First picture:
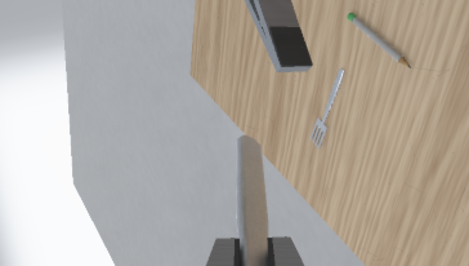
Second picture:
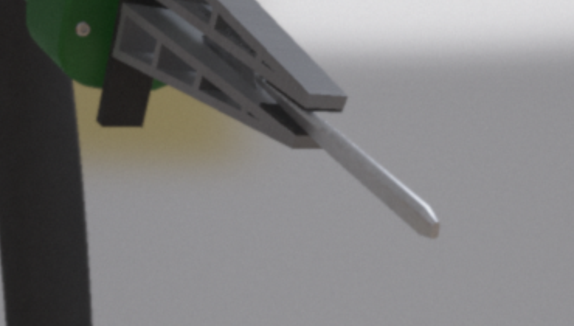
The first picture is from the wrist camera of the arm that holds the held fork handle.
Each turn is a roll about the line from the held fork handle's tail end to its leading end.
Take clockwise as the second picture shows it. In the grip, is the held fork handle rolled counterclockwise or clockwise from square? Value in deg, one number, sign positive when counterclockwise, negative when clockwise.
27
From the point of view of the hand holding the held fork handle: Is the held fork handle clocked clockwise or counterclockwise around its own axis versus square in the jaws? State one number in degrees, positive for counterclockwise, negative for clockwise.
-27
